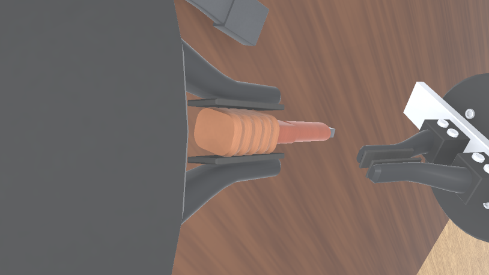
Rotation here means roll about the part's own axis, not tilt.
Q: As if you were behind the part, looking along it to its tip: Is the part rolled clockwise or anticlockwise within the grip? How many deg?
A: 16 degrees clockwise
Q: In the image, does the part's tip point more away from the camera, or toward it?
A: away
